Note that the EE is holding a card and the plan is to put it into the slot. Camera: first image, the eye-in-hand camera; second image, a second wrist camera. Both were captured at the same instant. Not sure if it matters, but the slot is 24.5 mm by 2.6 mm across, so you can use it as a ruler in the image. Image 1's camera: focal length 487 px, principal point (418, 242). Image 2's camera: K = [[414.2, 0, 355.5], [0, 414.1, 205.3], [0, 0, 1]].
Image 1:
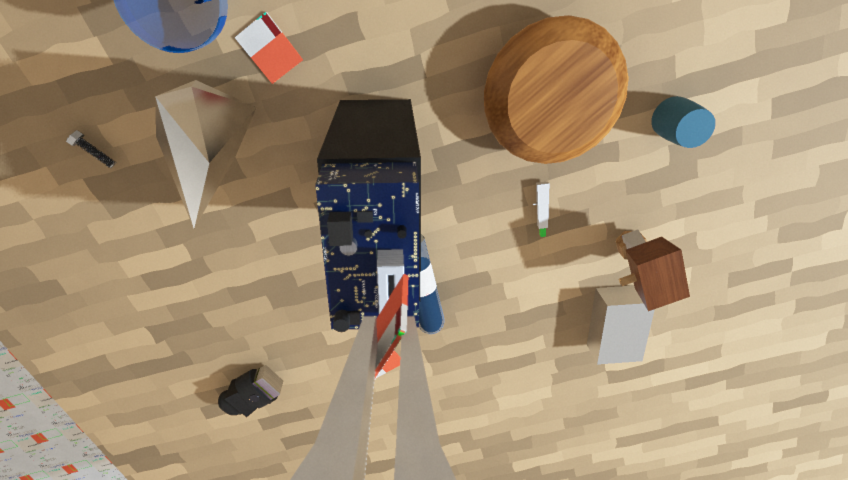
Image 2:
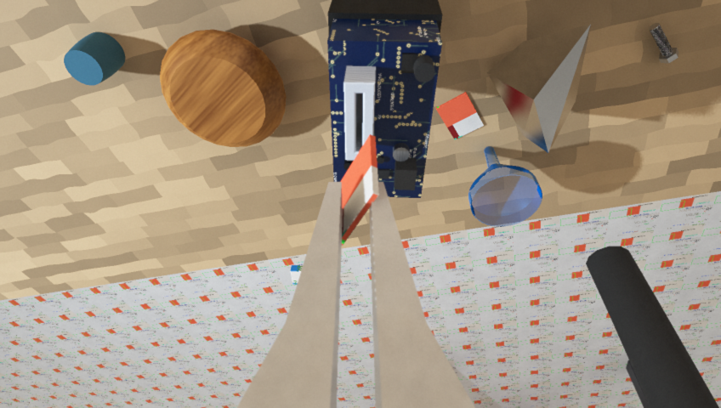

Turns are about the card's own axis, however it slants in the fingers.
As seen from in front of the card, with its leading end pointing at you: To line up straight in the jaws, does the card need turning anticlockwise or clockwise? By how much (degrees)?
clockwise, 27°
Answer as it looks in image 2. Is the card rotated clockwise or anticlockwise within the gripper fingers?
clockwise
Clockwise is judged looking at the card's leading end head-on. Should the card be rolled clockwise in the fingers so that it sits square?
yes
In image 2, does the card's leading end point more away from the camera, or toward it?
away
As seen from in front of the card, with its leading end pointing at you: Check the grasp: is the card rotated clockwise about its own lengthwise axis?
no
